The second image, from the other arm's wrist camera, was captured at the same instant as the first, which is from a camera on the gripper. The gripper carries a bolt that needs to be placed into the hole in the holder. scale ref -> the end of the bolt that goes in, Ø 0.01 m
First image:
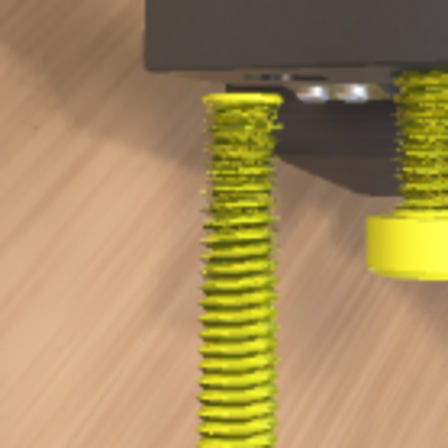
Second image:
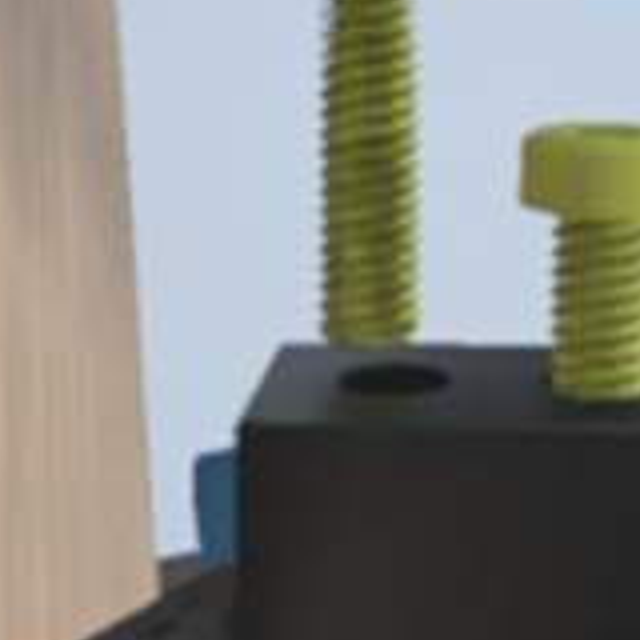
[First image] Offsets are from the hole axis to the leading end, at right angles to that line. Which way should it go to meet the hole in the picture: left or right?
Right

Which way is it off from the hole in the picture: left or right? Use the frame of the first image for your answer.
Left

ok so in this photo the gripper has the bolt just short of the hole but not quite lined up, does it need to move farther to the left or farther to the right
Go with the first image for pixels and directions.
farther to the right

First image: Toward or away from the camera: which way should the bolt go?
Away from the camera
